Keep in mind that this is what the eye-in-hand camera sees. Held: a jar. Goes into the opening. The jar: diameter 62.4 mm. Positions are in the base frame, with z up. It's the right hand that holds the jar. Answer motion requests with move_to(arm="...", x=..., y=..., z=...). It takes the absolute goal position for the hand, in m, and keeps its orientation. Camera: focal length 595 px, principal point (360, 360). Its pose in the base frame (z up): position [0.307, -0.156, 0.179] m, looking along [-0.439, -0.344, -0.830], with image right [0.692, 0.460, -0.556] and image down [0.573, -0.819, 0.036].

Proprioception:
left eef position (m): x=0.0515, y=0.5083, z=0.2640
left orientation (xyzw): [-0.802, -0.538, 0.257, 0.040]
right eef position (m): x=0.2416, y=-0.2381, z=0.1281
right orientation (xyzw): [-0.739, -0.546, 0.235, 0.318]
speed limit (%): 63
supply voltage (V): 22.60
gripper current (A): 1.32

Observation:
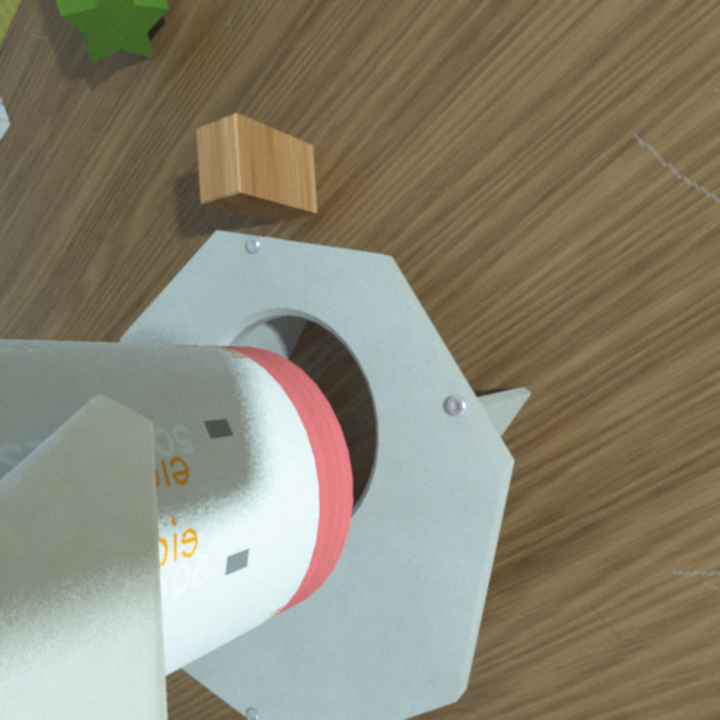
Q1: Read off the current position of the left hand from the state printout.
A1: x=0.0515, y=0.5083, z=0.2640

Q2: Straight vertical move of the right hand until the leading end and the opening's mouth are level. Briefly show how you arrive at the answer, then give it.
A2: Now at x=0.2416, y=-0.2381, z=0.1281
Move by x=0.0000, y=0.0000, z=-0.0311
x: 0.2416 + 0.0000 = 0.2416
y: -0.2381 + 0.0000 = -0.2381
z: 0.1281 - 0.0311 = 0.0970
Answer: move_to(arm="right", x=0.2416, y=-0.2381, z=0.0970)

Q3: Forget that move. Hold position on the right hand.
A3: move_to(arm="right", x=0.2416, y=-0.2381, z=0.1281)

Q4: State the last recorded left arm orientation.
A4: [-0.802, -0.538, 0.257, 0.040]
